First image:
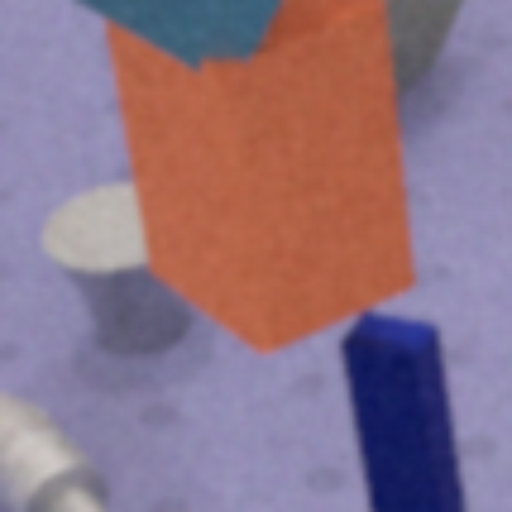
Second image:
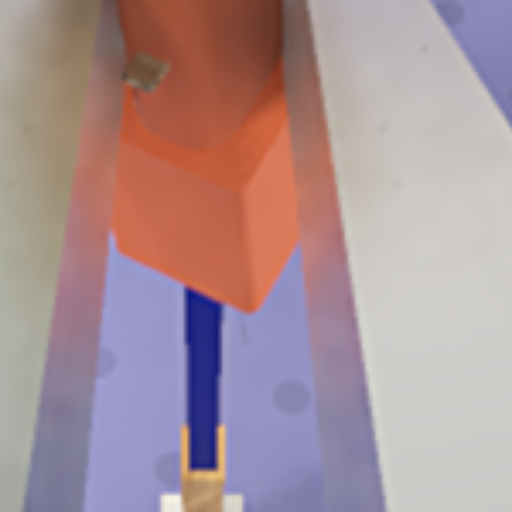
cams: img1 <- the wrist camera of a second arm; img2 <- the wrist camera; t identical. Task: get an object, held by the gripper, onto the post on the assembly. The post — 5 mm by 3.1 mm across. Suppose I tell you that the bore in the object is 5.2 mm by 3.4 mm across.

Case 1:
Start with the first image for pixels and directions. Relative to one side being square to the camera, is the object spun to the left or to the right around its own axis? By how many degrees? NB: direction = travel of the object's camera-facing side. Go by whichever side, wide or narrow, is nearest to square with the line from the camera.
29 degrees right
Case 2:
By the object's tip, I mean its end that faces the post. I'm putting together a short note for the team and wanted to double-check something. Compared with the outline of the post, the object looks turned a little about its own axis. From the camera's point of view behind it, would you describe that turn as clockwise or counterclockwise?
Clockwise
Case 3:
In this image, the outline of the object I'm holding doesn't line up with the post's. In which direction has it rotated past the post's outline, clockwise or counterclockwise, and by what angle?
Clockwise, 29°.
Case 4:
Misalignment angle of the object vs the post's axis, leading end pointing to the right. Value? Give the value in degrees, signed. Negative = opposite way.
-2
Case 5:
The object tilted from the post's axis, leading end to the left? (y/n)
yes
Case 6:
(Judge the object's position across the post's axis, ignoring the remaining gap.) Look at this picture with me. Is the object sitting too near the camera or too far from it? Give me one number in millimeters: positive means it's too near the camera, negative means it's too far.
-1.6 mm
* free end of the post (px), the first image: (388, 328)
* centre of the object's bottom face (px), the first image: (282, 279)
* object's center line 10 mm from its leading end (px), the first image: (260, 130)
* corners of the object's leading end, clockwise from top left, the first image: (144, 271), (300, 204), (422, 287), (262, 361)
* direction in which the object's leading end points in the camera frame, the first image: [0.02, 0.82, 0.57]
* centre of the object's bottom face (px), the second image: (228, 210)
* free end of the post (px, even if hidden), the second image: (204, 164)
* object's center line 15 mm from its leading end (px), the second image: (215, 102)
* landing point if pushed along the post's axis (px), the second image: (227, 233)
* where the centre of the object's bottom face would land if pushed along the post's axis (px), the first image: (292, 328)
